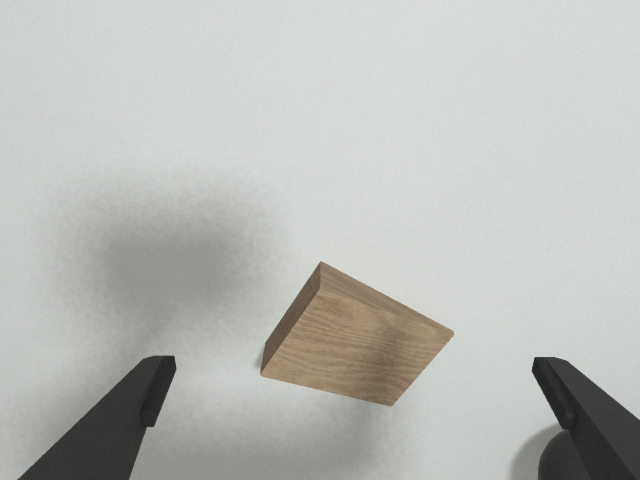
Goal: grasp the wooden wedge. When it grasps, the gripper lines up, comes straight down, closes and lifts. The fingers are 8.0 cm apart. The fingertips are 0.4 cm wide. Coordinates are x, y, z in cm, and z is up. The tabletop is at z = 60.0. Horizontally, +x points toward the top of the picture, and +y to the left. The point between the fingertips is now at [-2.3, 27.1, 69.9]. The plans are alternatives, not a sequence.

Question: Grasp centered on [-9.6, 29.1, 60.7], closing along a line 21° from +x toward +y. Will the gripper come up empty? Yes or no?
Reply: Yes

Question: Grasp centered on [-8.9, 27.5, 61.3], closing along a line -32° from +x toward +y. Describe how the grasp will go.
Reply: It's held firmly, and lifts cleanly.
